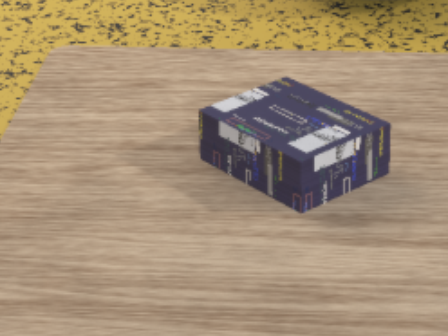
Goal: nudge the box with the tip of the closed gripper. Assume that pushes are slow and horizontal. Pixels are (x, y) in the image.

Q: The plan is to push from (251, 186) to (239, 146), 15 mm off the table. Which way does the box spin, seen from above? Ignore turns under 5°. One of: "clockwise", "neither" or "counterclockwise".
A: clockwise
